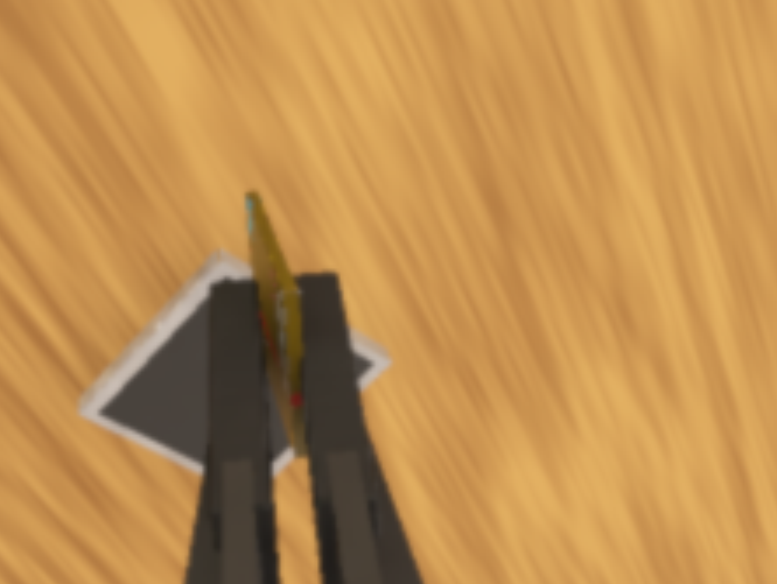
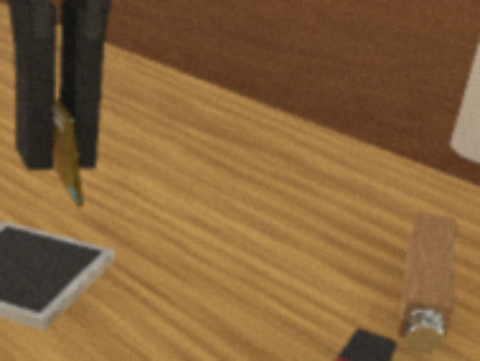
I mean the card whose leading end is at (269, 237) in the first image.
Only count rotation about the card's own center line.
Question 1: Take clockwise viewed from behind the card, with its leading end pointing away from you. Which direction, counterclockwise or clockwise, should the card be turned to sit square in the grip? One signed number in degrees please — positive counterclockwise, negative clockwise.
11
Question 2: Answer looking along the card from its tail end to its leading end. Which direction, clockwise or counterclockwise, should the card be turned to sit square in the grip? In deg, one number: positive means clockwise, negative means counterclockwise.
-11
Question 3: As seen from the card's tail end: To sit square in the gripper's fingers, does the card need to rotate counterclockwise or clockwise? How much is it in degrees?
11° counterclockwise
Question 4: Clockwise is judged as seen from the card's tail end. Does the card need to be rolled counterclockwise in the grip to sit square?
Yes
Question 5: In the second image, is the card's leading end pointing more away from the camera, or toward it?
Toward
